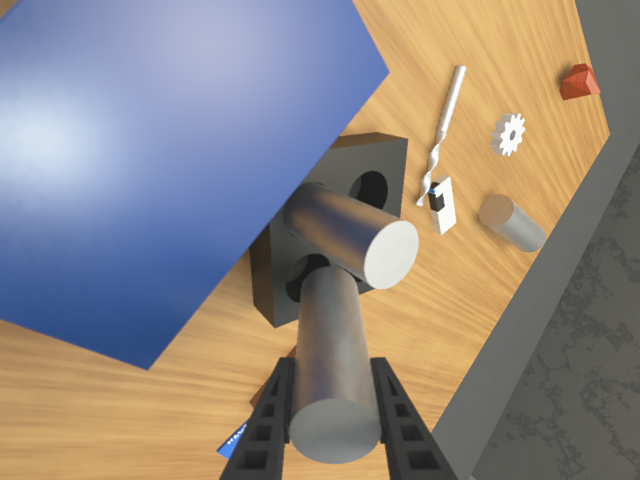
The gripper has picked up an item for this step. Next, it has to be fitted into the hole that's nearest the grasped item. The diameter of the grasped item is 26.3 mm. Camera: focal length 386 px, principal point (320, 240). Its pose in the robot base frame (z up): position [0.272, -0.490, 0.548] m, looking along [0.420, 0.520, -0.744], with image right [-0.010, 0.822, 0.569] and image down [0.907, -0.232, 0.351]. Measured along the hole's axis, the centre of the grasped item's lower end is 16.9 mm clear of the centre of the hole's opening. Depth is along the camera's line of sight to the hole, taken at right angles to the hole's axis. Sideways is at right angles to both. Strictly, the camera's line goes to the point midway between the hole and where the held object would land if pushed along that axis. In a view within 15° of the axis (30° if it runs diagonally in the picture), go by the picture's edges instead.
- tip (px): (329, 291)
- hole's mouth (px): (309, 278)
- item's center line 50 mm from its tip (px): (332, 367)
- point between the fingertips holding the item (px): (332, 365)
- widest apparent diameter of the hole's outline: 55 px
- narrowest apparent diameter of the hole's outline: 39 px
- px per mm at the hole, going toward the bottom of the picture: 2.0
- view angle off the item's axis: 32°
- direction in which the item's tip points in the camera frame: [0.00, -0.41, 0.91]
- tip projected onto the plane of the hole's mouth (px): (309, 276)
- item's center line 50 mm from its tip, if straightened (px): (408, 352)
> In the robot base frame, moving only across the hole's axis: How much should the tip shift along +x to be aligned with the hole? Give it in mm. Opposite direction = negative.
1.2
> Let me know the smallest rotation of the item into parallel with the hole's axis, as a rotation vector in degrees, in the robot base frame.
[-35, 1, 0]
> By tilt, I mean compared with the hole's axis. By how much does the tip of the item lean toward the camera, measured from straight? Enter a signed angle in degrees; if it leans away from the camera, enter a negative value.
-26°
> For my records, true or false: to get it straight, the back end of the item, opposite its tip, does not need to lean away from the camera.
False
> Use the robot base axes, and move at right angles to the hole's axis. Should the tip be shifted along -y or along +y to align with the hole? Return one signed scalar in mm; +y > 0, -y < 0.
-0.2
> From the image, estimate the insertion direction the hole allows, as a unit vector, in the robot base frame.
[0.00, 0.00, -1.00]
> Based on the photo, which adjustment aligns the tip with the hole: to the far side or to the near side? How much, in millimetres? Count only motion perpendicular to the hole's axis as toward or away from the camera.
far side, 0.8 mm
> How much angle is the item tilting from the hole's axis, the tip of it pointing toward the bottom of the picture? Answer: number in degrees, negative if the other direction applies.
-24
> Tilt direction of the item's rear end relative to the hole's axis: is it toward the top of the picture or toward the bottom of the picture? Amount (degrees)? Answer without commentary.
down, 24°
